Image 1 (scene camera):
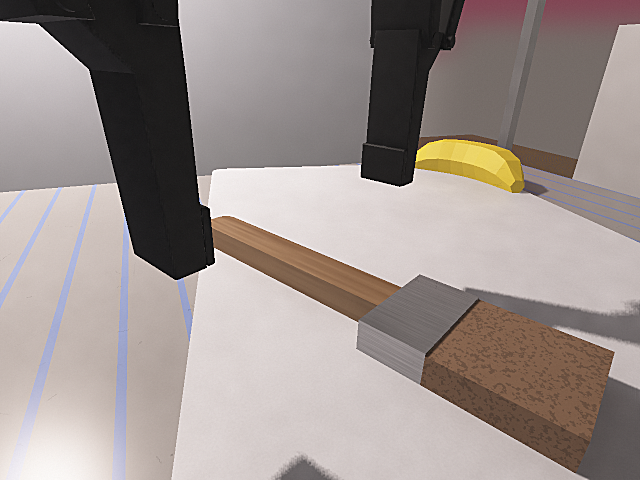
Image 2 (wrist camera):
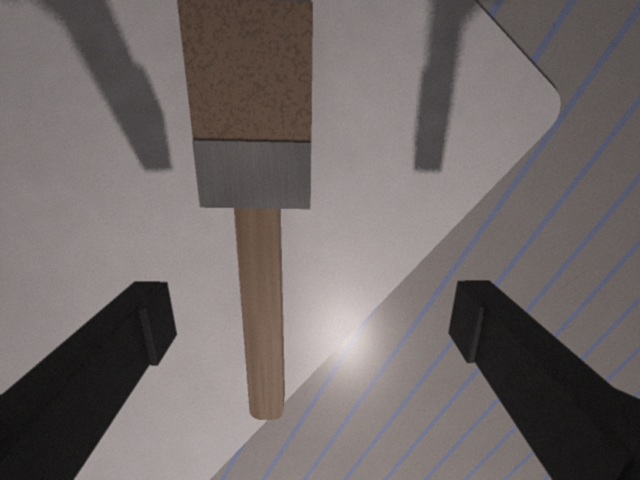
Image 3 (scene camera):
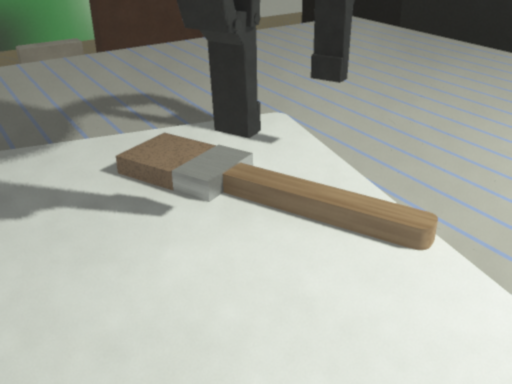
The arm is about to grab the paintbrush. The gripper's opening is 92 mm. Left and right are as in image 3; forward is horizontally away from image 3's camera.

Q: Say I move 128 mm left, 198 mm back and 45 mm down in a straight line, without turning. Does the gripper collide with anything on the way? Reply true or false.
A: true
